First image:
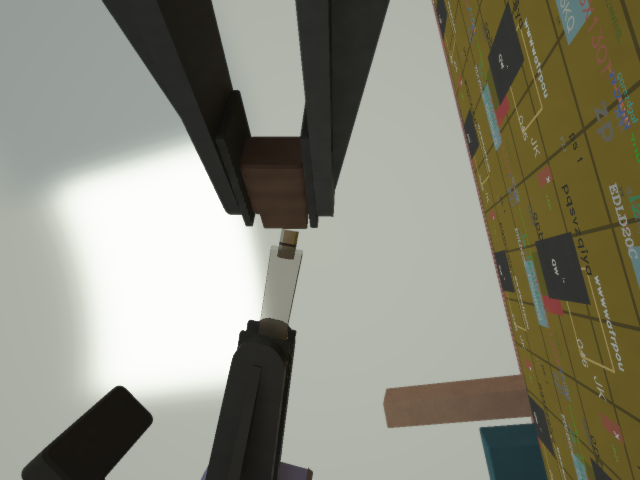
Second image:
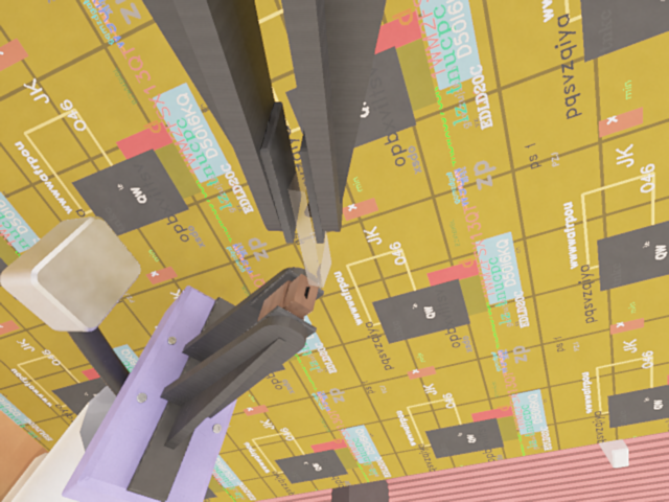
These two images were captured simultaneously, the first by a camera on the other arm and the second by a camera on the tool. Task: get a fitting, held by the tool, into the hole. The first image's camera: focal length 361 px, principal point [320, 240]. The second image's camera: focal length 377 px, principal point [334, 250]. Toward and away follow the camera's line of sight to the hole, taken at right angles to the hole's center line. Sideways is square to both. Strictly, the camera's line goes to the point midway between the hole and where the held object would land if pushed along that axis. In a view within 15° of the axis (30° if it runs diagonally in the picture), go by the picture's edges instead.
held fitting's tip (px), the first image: [290, 230]
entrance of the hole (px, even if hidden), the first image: [286, 217]
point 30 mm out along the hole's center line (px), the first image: [296, 268]
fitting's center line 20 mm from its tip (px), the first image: [280, 286]
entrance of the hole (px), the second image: [306, 292]
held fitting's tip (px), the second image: [322, 283]
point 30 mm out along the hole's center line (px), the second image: [358, 251]
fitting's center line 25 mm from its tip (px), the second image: [314, 241]
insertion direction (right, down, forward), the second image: [-0.61, 0.51, 0.60]
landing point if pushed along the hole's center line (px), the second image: [309, 293]
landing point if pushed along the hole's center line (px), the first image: [287, 214]

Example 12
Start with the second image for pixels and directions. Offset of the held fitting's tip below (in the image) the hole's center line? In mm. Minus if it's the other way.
+1.0

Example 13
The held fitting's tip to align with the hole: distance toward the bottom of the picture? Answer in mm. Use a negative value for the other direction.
-1.0

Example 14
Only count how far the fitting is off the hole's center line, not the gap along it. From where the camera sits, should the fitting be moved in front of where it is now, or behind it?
in front

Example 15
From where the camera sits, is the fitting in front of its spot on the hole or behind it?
behind

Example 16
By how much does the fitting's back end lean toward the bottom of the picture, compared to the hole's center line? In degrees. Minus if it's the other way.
-29

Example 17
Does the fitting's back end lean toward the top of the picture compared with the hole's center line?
yes

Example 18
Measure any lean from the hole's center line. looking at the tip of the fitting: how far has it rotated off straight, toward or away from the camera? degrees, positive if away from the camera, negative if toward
+33°

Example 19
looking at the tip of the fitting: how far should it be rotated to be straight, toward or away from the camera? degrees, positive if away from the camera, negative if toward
-33°

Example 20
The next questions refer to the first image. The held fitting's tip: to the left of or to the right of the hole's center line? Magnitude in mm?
0.4 mm right

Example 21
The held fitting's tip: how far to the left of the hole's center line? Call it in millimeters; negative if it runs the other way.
-0.4
